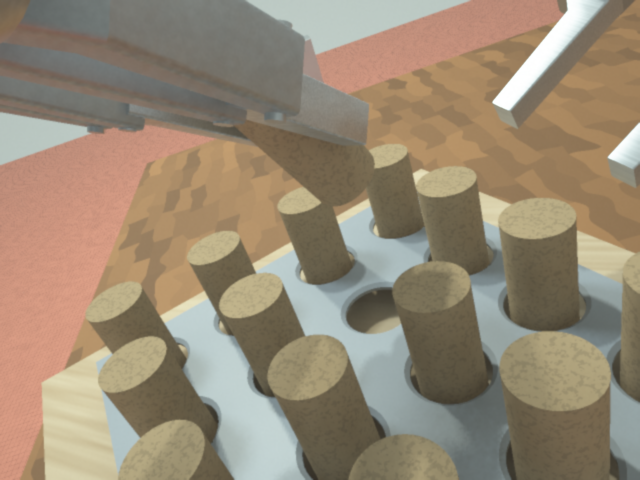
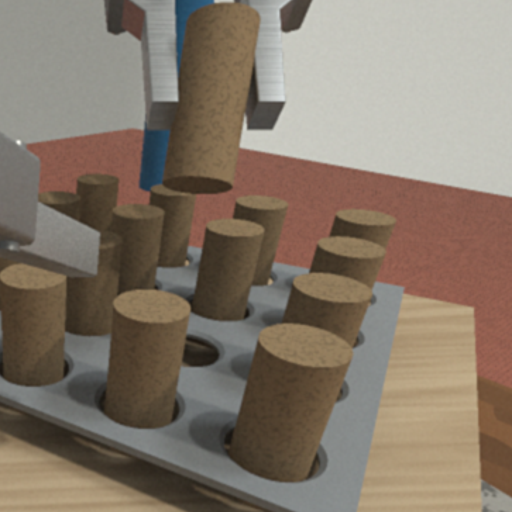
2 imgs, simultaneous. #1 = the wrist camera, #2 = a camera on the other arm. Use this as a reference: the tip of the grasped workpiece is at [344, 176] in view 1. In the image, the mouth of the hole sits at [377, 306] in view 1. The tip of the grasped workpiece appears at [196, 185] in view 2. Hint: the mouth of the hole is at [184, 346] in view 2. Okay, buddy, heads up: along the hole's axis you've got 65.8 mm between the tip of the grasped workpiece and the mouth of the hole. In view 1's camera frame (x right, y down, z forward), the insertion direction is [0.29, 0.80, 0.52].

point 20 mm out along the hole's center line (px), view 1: [365, 270]
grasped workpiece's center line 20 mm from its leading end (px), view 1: [311, 143]
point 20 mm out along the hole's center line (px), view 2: [192, 303]
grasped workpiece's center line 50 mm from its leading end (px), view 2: [220, 38]
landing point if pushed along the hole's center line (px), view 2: [171, 343]
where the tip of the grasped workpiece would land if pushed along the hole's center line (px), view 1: [385, 311]

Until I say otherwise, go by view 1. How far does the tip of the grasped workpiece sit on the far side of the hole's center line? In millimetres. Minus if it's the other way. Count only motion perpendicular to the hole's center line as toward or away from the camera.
-5

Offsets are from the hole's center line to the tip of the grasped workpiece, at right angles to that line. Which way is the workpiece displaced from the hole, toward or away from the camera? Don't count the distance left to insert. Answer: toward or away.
toward

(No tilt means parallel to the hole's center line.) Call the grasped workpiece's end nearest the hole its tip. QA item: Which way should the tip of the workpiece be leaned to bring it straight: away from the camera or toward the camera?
The tip should be leaned 19.0° toward the camera.

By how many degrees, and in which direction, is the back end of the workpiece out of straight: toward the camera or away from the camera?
19.0°, toward the camera

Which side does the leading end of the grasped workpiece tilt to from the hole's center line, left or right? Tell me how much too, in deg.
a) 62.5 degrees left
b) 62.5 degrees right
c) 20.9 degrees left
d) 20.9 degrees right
d

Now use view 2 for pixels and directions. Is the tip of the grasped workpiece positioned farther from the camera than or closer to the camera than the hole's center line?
farther

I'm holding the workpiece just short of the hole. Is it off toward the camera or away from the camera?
It's off away from the camera.

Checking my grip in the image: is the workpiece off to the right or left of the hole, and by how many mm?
Left, 5 mm

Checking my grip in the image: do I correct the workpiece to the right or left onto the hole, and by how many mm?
Right, 5 mm
